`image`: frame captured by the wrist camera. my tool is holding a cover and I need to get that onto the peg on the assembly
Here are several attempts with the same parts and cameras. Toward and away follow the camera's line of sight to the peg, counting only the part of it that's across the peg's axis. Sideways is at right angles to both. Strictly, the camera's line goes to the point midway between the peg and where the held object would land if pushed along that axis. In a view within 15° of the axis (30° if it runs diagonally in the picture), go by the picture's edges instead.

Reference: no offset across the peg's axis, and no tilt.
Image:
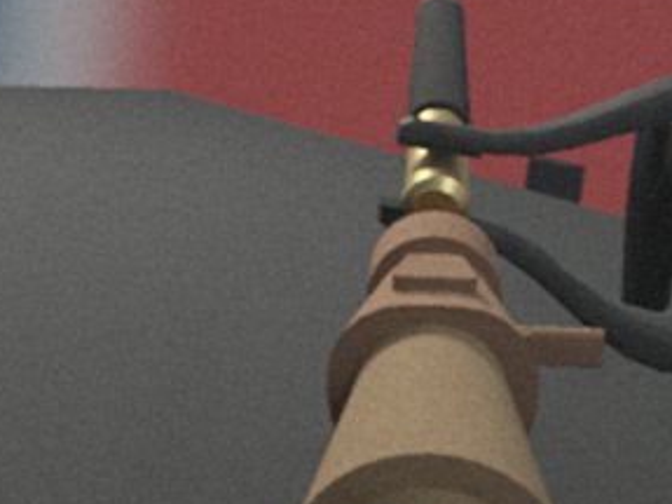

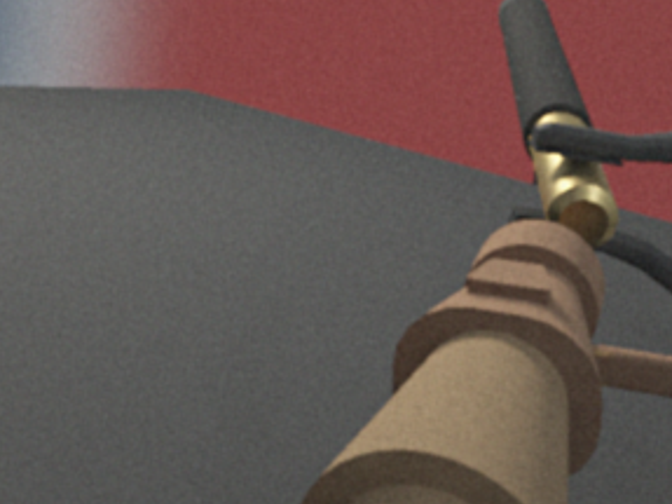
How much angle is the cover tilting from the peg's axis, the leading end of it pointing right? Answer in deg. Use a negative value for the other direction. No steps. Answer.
14
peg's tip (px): [583, 222]
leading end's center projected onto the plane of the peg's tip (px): [532, 239]
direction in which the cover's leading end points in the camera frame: [0.31, -0.26, 0.92]

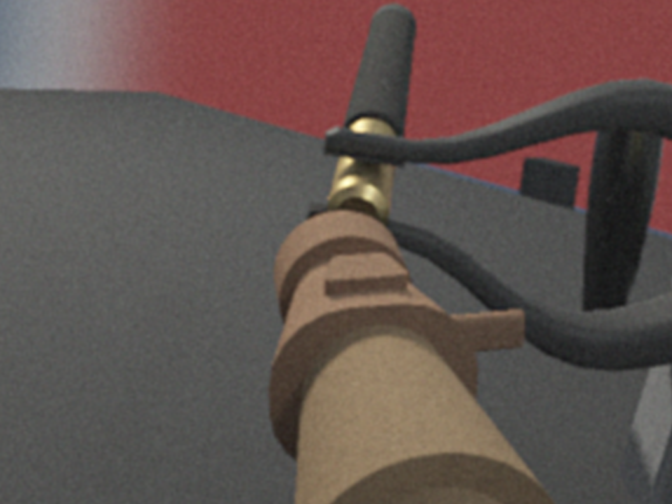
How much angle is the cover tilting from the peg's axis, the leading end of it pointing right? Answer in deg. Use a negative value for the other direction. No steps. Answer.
-13
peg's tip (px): [357, 216]
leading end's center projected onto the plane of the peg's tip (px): [355, 183]
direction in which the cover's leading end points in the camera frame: [-0.17, -0.28, 0.95]

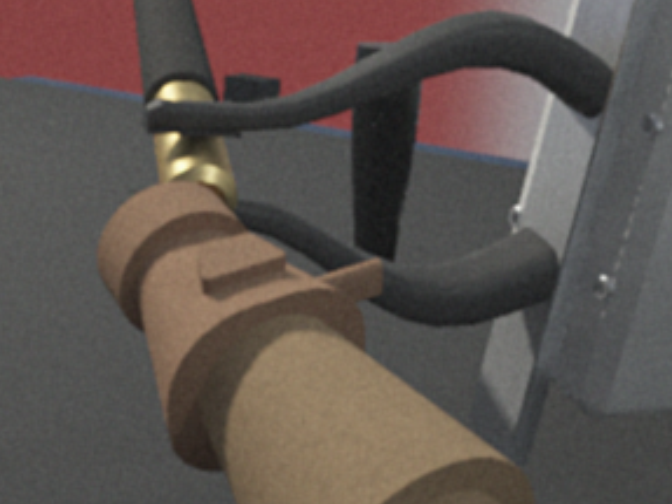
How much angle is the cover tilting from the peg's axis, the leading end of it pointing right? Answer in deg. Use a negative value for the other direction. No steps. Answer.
-18
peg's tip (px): [201, 204]
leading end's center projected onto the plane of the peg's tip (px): [158, 198]
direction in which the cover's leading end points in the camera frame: [-0.53, -0.37, 0.76]

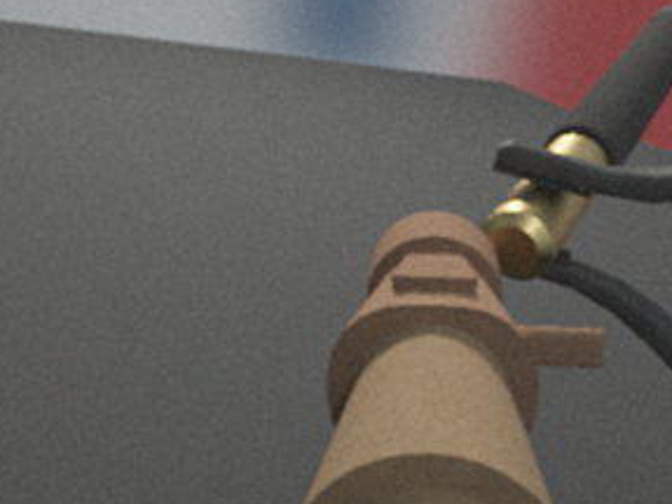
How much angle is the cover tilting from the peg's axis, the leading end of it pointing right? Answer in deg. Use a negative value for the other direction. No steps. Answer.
-17
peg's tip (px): [512, 250]
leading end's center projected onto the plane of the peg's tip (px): [445, 257]
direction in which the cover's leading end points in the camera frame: [0.06, -0.27, 0.96]

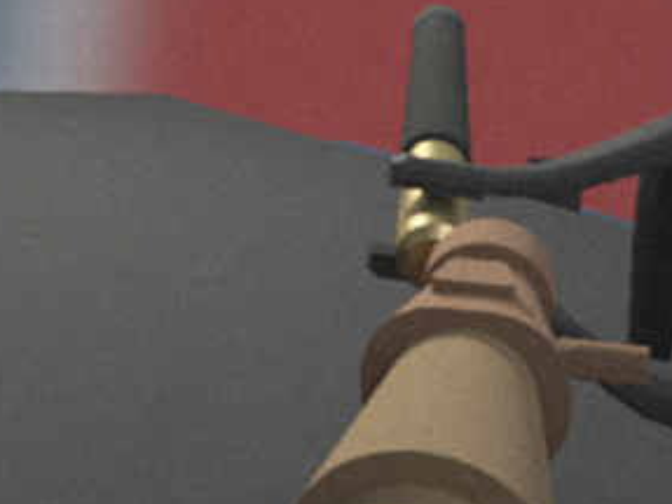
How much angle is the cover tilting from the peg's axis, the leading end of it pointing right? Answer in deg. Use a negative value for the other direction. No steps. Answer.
8
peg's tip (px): [432, 262]
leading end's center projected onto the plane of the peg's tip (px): [491, 273]
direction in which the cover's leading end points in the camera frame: [0.20, -0.26, 0.94]

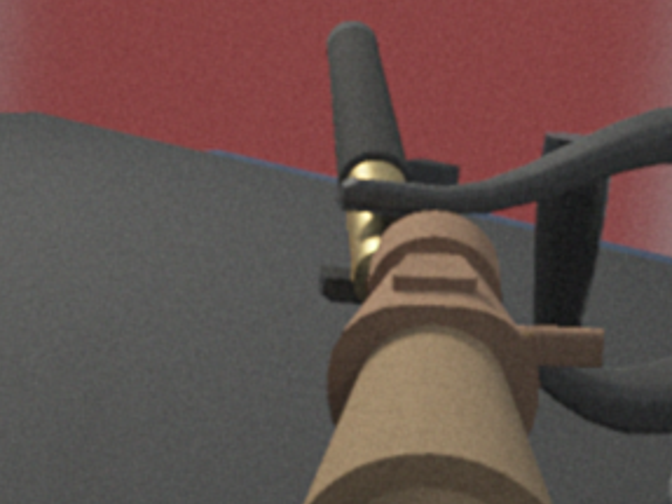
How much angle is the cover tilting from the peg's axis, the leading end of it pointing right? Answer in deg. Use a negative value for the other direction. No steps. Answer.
7
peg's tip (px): [391, 285]
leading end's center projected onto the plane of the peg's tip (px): [434, 266]
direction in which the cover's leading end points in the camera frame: [0.06, -0.27, 0.96]

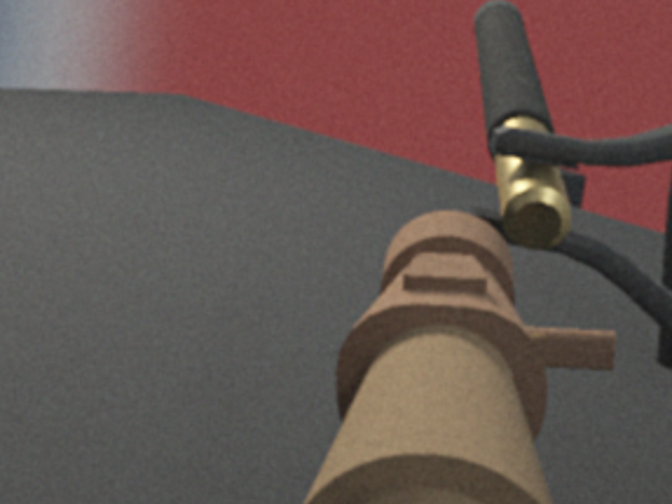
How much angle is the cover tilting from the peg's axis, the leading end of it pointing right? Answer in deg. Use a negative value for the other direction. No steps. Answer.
2
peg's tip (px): [537, 223]
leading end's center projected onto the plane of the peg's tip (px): [448, 220]
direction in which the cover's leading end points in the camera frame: [0.09, -0.28, 0.96]
